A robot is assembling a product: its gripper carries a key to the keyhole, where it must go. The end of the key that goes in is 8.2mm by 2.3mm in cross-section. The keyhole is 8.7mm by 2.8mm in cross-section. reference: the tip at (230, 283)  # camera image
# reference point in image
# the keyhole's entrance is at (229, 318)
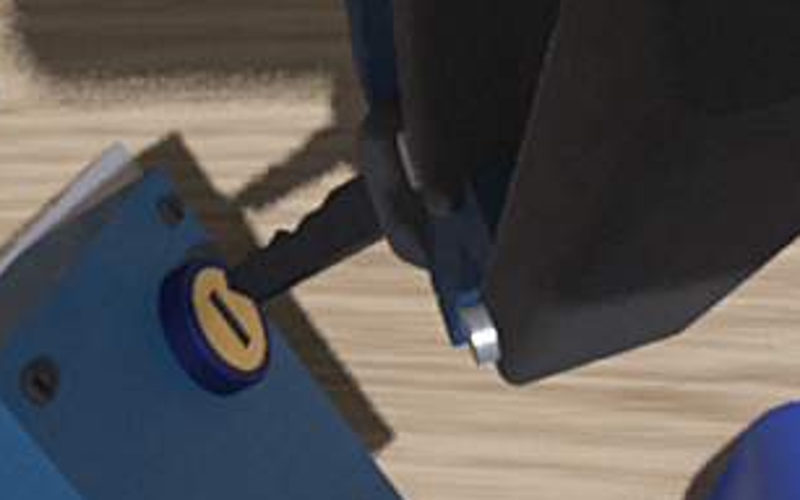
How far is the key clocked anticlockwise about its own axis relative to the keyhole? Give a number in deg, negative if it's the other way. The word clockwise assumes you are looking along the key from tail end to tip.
-43
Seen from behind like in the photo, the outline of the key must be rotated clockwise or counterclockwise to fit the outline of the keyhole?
counterclockwise
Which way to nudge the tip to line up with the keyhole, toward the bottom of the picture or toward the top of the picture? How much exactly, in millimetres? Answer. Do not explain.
4.0 mm down
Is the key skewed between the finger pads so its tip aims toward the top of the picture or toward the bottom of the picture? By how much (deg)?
0°
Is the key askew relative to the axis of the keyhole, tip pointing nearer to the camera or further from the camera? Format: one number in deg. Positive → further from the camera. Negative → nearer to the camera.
-1
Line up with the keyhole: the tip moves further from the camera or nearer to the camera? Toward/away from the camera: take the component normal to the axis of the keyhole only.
Further
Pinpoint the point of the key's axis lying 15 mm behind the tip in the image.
(325, 231)
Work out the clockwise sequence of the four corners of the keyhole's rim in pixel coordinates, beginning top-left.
(213, 287), (251, 338), (246, 349), (207, 297)
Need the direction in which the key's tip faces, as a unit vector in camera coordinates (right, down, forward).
[-0.85, 0.42, 0.32]
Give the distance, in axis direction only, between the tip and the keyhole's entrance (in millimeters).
3.3
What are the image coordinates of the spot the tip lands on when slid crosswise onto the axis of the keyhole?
(249, 308)
